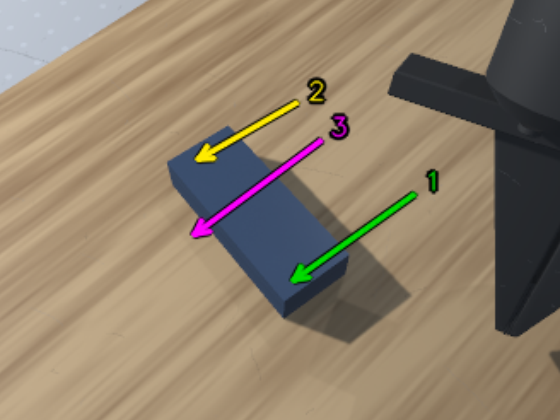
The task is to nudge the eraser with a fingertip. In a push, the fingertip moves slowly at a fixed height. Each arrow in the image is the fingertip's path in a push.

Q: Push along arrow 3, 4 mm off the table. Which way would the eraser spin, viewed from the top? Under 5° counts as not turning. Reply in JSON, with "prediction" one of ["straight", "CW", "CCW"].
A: {"prediction": "CCW"}
